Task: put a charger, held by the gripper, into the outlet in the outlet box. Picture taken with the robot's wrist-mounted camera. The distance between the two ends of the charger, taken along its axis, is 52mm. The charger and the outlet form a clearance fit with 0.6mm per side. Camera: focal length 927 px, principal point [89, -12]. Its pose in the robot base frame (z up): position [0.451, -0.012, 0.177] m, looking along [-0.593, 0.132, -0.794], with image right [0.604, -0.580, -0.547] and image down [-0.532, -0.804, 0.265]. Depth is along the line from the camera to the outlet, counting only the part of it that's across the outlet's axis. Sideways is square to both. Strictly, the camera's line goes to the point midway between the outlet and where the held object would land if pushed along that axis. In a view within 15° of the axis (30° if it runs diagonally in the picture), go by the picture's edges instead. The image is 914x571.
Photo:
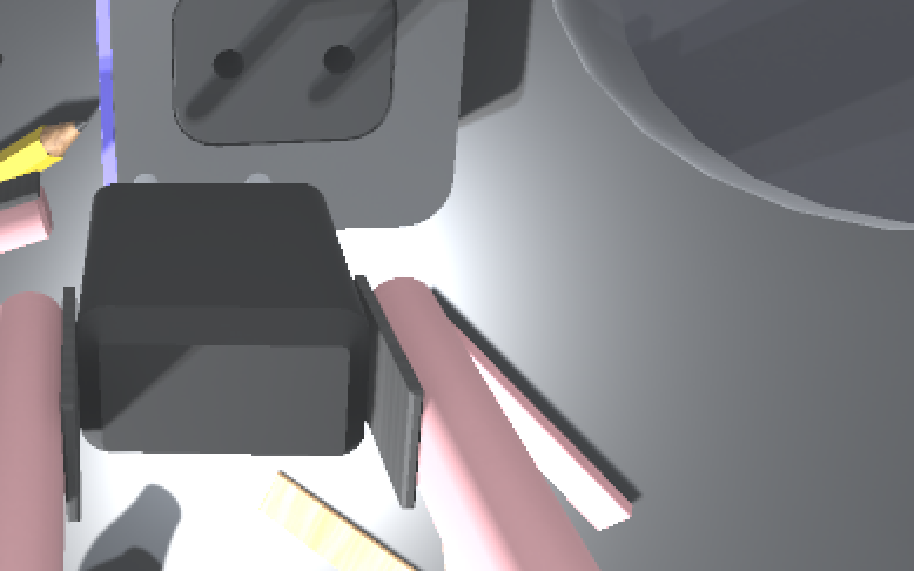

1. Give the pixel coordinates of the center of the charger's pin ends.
[201, 183]
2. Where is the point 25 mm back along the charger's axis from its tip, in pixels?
[209, 267]
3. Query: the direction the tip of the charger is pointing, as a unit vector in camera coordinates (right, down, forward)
[0.07, -0.29, 0.96]
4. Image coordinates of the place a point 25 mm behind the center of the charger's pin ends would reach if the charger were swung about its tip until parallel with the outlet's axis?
[223, 267]
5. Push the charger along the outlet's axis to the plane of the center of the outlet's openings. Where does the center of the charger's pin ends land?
[196, 163]
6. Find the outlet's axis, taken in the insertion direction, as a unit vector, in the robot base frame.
[-0.42, 0.37, -0.83]
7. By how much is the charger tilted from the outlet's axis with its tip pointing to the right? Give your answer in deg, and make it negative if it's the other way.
+4.2
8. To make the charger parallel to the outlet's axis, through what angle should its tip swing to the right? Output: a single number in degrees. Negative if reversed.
-4.2
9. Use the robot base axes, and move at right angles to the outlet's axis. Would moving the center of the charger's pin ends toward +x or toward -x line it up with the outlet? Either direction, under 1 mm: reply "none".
+x
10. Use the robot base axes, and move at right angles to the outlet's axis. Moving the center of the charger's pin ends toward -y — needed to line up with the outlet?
no
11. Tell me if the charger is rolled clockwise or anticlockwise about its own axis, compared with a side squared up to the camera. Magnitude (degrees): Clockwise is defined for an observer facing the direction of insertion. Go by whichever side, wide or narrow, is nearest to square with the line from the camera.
4.8° clockwise
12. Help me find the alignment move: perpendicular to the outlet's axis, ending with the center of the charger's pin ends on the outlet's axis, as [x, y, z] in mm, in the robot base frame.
[21.8, 5.8, -8.5]
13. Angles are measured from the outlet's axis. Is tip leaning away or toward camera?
away
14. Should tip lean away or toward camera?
toward
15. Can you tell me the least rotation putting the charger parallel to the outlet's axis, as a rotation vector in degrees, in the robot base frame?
[3, 3, 0]
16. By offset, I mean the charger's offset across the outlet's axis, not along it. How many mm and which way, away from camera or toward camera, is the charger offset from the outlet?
12 mm away from the camera.
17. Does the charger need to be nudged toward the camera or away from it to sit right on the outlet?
Toward it
